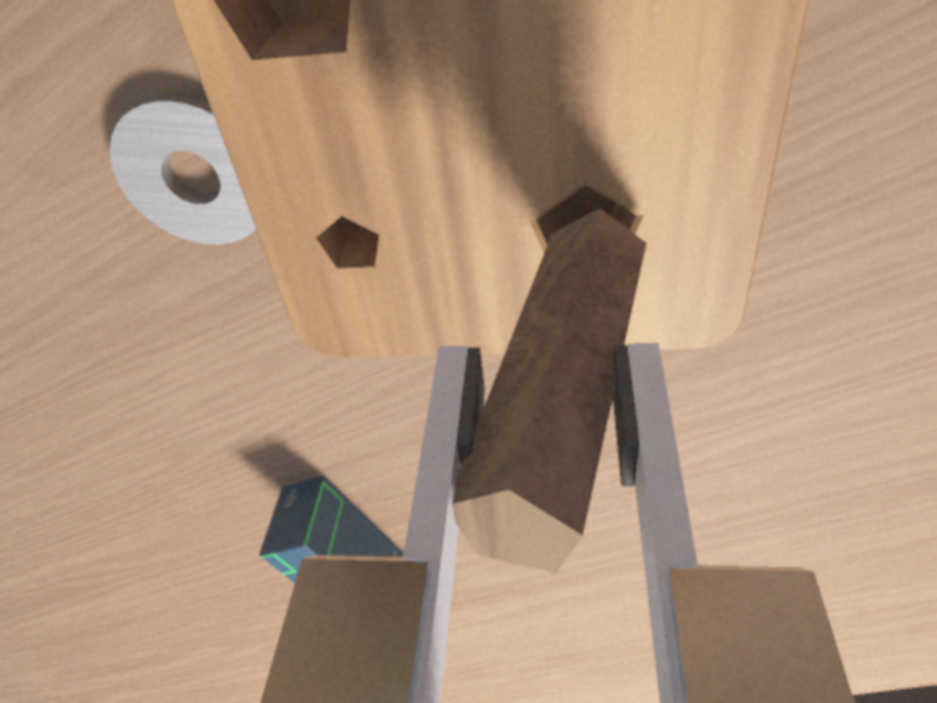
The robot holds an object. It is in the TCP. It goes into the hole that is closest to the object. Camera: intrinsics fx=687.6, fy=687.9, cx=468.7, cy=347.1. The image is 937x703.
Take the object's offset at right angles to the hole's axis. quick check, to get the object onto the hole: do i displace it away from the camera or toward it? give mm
toward the camera, 1.8 mm
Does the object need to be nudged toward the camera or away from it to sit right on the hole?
Toward it
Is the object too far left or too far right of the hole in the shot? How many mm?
Right, 1.9 mm
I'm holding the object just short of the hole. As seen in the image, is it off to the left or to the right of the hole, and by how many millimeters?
To the right, 1.9 mm
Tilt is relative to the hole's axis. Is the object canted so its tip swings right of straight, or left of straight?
Right
